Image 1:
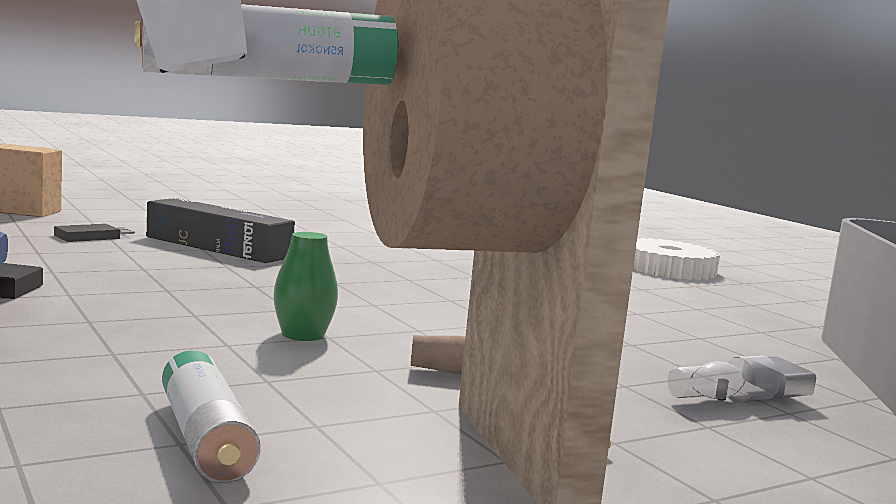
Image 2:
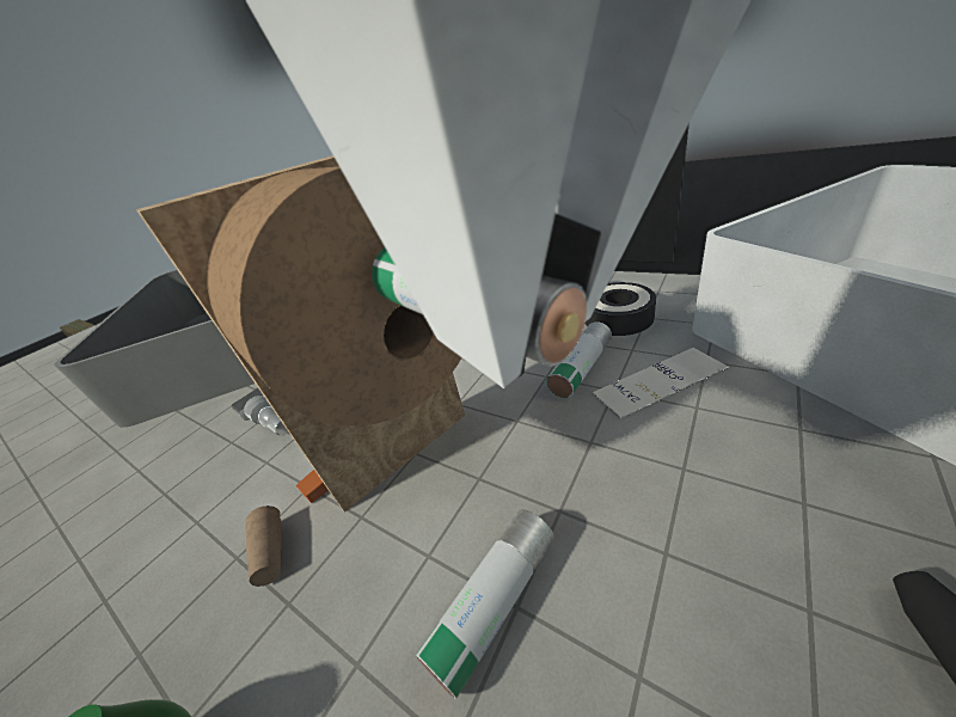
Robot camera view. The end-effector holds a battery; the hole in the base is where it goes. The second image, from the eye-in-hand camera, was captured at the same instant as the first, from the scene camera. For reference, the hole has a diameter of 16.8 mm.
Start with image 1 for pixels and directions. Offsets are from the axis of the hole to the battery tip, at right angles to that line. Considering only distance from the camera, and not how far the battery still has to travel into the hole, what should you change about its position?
Move it farther from the camera
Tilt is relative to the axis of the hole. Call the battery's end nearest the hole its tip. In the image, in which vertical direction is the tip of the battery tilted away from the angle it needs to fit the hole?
Up
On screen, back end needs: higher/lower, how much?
Higher, 2°
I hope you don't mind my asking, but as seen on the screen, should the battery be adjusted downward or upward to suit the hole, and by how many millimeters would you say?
Downward, 19 mm
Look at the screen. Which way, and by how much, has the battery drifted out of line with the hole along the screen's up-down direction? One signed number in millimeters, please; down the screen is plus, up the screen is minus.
-19 mm
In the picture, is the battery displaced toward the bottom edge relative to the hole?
No
